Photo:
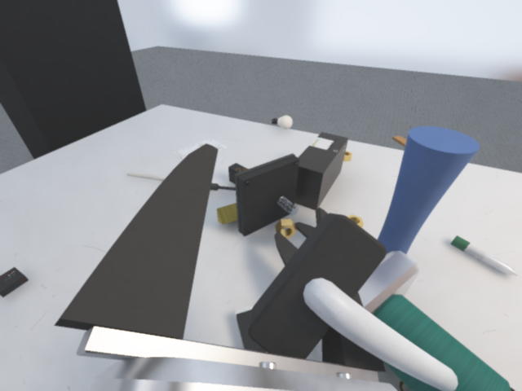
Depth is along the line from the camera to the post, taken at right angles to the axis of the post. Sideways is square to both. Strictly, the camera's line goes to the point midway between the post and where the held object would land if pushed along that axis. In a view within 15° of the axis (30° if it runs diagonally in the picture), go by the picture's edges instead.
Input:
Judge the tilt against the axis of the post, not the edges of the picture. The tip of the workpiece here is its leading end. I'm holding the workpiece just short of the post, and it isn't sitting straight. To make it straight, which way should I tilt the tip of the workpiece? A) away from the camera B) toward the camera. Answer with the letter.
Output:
B
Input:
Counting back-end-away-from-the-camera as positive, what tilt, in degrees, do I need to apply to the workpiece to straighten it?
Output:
22 degrees
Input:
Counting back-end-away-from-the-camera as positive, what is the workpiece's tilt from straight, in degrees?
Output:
-22 degrees
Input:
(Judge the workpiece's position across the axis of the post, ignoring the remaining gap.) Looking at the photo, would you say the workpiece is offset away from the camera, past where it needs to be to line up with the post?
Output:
No
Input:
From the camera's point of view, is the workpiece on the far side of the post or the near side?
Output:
The near side
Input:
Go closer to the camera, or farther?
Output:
Farther.
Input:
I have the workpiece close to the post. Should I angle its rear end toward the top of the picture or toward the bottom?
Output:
Top
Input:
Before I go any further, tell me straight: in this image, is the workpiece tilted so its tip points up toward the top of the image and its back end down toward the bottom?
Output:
Yes
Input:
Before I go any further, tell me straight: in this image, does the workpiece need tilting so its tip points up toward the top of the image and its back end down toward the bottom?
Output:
No
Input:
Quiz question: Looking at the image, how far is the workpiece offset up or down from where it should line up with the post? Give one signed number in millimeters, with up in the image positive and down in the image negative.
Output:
-18.5 mm
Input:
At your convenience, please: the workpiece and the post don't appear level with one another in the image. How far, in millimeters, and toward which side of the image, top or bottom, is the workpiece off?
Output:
Toward the bottom, 18.5 mm
